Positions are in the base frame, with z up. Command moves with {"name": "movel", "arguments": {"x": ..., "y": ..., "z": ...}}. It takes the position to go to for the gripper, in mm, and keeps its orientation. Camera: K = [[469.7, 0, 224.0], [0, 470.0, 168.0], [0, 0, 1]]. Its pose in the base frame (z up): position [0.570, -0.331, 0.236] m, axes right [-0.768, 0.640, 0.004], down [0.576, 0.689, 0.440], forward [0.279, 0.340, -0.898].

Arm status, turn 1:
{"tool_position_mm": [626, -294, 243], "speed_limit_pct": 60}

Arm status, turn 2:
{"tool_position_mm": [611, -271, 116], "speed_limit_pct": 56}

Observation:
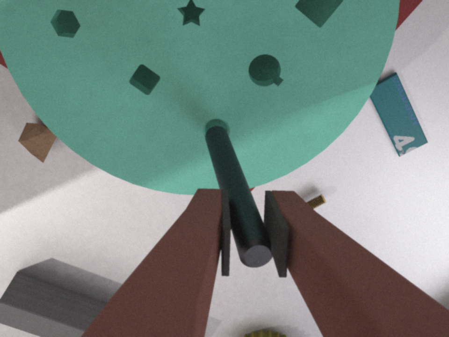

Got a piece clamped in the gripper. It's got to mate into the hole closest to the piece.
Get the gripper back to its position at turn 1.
{"name": "movel", "arguments": {"x": 626, "y": -294, "z": 243}}

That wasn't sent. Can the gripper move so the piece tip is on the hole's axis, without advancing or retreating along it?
{"name": "movel", "arguments": {"x": 611, "y": -271, "z": 116}}

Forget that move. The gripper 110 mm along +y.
{"name": "movel", "arguments": {"x": 611, "y": -161, "z": 116}}
